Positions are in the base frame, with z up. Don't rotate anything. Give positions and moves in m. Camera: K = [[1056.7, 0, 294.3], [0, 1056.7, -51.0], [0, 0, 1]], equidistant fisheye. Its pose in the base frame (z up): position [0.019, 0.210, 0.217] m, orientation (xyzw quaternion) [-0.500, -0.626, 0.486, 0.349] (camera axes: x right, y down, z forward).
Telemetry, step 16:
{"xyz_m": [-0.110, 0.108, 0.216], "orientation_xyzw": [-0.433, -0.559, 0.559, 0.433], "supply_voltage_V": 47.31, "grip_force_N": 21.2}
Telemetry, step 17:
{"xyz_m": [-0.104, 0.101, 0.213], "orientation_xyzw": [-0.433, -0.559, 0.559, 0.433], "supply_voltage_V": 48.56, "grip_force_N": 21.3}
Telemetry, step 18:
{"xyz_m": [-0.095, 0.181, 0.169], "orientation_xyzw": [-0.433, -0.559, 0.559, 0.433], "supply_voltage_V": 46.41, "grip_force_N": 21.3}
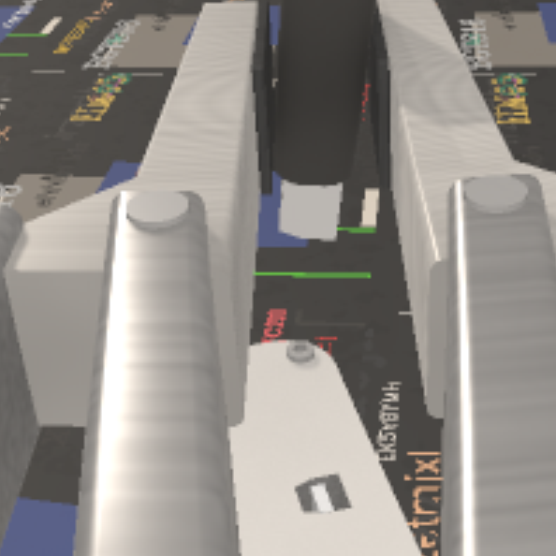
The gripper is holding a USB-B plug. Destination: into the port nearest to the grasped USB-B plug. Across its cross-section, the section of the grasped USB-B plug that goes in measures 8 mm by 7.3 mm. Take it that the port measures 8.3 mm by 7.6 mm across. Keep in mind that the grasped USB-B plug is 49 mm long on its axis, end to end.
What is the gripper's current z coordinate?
0.169
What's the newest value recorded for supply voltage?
46.41 V
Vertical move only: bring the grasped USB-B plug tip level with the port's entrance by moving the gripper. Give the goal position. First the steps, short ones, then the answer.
Now at [-0.095, 0.181, 0.169]
Move by [0.000, 0.000, -0.053]
x: -0.095 + 0.000 = -0.095
y: 0.181 + 0.000 = 0.181
z: 0.169 - 0.053 = 0.116
Answer: [-0.095, 0.181, 0.116]
